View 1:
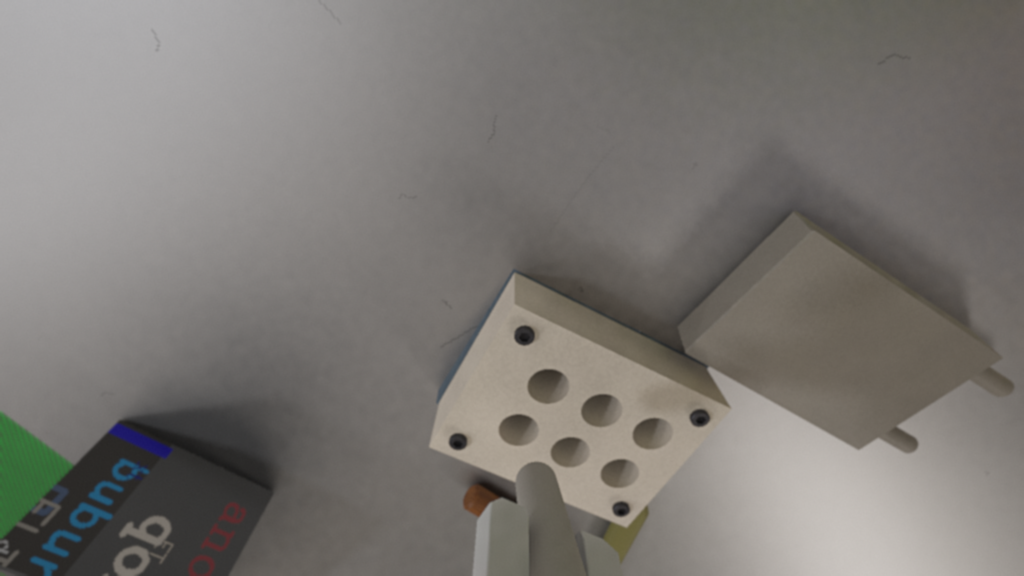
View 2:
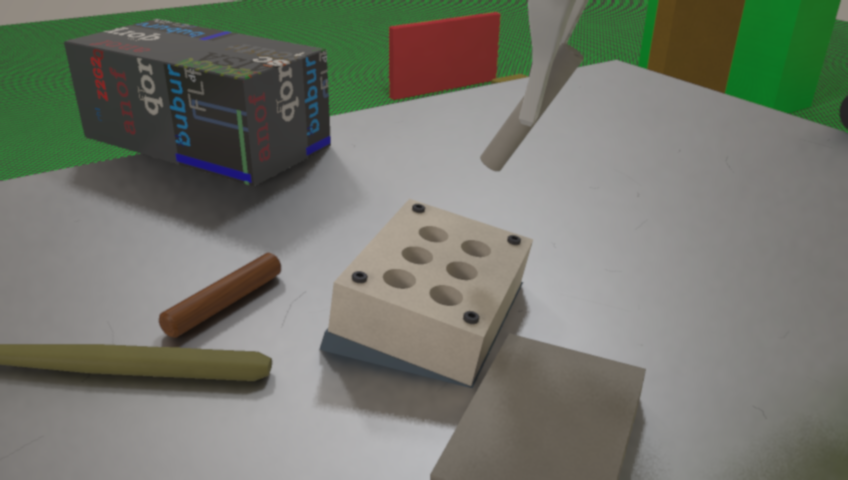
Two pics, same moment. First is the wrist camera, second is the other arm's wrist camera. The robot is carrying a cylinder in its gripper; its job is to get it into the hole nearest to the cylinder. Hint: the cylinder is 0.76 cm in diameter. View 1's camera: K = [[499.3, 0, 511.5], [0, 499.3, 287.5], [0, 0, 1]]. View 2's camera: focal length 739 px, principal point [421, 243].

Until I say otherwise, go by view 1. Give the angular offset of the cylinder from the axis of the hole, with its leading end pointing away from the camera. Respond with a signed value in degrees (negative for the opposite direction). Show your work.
If it were straight, the cylinder would be seen about 46° from end-on
It's seen about 24° from end-on
Its back end leans 46 - 24 = 22° towards the camera, so its leading end points away from the camera
Answer: 22
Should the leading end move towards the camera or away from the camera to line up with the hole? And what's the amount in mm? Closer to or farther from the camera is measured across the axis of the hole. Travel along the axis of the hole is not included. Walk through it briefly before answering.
View 1: leading end at [535, 481], hole at [548, 386]
View 2: leading end at [489, 164], hole at [475, 248]
Let g be the gap along the axis, d the offset away from view 1's camera, and s the offset to the right in view 1
s ≈ -3.9 mm
In view 1 it looks 16.7 mm out along the axis: 0.58 g + 0.81 d + 0.02 s = 16.7
In view 2 it looks 25.8 mm out along the axis: 0.85 g - 0.2 d - 0.48 s = 25.8
Solving: g = 28.3 mm, d = 0.5 mm
Answer: 0.5 mm towards
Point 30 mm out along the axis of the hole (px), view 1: [557, 486]
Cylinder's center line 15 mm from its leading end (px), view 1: [544, 523]
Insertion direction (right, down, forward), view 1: [0.01, -0.41, 0.91]
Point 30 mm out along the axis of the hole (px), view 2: [495, 165]
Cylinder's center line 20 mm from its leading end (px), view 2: [528, 111]
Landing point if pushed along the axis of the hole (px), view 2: [471, 241]
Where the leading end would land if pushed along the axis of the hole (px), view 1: [532, 389]
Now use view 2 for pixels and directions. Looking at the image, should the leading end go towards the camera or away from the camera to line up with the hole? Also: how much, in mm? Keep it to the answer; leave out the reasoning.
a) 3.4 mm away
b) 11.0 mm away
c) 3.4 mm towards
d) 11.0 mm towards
c
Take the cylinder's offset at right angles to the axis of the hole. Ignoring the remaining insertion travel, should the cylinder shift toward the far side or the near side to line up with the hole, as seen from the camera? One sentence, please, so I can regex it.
It should shift toward the near side.
